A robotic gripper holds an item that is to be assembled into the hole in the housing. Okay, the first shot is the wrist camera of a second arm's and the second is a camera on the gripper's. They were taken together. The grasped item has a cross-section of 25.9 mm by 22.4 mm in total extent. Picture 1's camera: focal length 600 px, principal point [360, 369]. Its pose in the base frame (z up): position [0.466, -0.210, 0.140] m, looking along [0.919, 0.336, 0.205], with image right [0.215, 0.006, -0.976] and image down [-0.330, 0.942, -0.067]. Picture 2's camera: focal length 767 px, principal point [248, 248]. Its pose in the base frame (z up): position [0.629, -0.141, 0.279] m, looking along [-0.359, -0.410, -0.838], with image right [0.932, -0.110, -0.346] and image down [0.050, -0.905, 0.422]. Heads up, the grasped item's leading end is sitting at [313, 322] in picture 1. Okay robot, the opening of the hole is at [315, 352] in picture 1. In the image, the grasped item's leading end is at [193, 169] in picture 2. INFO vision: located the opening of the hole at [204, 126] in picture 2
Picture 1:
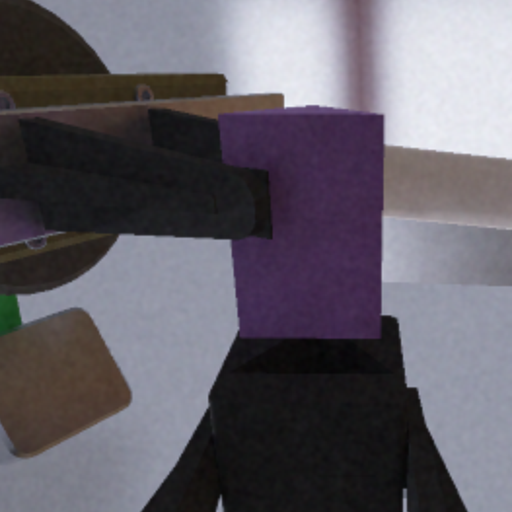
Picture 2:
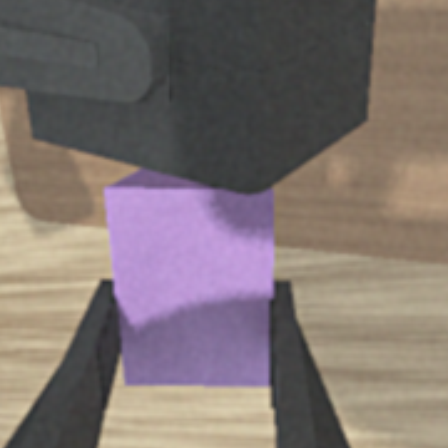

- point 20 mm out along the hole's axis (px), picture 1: [311, 257]
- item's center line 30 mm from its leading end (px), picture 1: [307, 161]
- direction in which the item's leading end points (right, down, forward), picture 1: [0.00, 0.89, 0.46]
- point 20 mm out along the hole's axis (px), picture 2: [207, 241]
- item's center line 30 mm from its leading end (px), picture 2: [199, 324]
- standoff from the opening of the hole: 7.7 mm
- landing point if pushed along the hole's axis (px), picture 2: [191, 123]
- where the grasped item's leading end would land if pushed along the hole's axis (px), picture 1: [314, 357]

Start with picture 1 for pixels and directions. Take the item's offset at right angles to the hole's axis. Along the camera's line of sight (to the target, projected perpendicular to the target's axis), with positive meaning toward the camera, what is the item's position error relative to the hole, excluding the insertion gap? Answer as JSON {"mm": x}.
{"mm": 2.5}

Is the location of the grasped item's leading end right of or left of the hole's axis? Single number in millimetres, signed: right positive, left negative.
-0.1

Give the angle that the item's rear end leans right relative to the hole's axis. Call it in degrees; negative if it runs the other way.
0

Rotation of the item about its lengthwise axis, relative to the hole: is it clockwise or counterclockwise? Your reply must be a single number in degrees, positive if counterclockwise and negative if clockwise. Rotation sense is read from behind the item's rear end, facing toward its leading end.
-1
